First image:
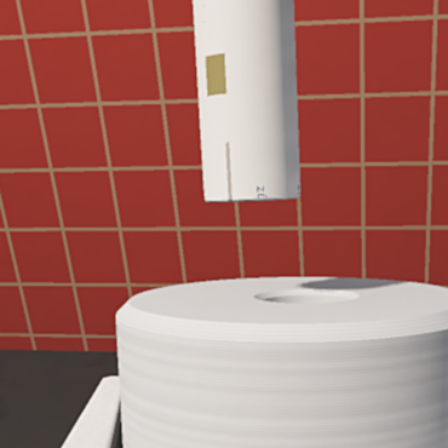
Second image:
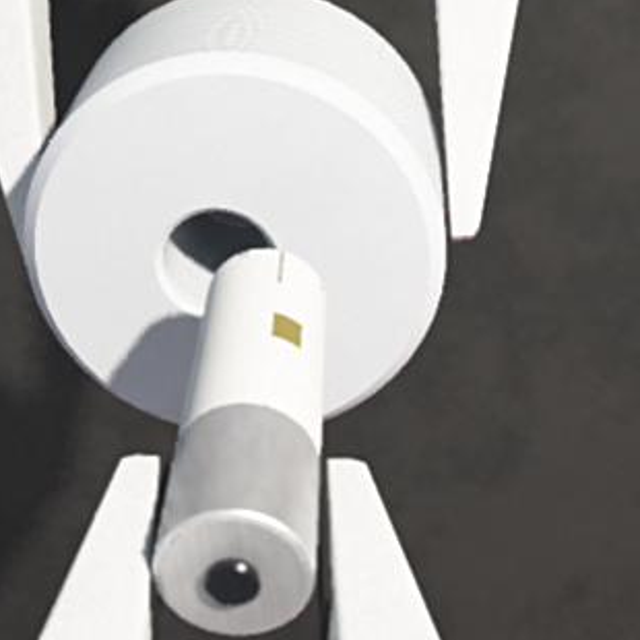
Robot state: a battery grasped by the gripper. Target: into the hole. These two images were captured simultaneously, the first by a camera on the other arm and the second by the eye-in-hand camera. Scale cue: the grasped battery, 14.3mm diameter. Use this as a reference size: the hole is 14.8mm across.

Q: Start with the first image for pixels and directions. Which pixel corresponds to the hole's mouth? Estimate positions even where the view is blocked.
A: (306, 295)

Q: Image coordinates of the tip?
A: (252, 200)

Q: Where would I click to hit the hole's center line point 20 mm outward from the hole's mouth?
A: (305, 164)

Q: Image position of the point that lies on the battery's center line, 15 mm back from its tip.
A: (247, 96)

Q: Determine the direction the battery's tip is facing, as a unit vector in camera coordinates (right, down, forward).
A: [0.04, 0.98, 0.20]

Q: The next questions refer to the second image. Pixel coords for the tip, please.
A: (266, 301)

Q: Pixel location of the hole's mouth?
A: (217, 265)

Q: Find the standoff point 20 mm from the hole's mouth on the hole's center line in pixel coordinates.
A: (197, 344)

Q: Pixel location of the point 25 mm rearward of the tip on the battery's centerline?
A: (252, 418)

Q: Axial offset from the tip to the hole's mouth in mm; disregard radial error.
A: 14.7 mm

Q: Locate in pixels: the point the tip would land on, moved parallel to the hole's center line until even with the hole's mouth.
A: (276, 246)

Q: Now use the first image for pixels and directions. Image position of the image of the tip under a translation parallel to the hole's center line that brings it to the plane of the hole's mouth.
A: (254, 298)

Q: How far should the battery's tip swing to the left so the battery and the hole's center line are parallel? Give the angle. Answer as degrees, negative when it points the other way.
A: 1.6

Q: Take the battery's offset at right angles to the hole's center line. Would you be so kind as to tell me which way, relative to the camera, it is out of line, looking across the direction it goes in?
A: Toward the camera

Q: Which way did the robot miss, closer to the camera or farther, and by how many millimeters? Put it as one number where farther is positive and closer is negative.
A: -1.9 mm

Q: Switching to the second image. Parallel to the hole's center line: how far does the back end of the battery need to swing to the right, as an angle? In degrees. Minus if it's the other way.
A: -1.6

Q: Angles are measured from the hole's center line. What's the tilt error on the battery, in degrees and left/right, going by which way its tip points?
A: 1.6° left
